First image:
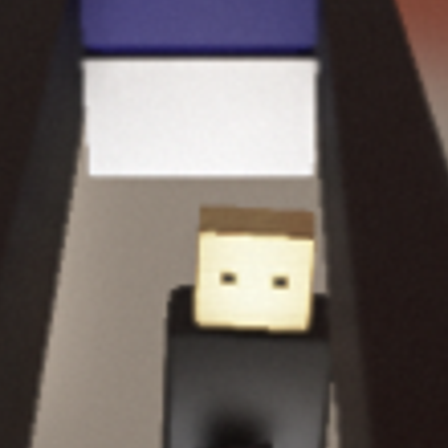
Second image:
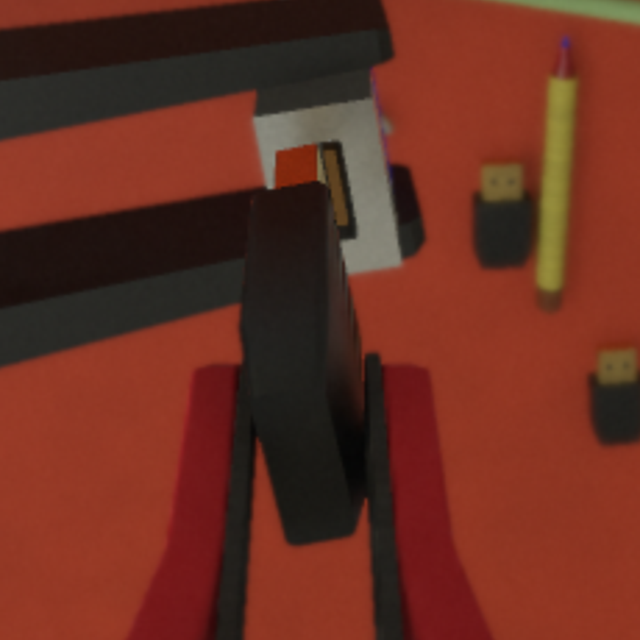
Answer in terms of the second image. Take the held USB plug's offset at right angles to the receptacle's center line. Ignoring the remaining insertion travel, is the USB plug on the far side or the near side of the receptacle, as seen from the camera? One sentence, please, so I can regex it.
It is on the near side.
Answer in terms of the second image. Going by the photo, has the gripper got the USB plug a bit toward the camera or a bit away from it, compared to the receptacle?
A bit toward the camera, 5 mm.
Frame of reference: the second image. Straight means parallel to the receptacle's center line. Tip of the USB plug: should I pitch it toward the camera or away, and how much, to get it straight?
Away, 3°
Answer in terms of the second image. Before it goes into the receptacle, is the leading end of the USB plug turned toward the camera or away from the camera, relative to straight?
toward
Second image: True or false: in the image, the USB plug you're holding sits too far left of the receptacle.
True
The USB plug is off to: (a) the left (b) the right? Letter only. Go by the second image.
a
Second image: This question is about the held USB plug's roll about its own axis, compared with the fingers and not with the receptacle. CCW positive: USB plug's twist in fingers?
+12°
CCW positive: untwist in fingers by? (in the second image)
-12°
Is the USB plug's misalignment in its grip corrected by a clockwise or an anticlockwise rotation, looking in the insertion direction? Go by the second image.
Clockwise
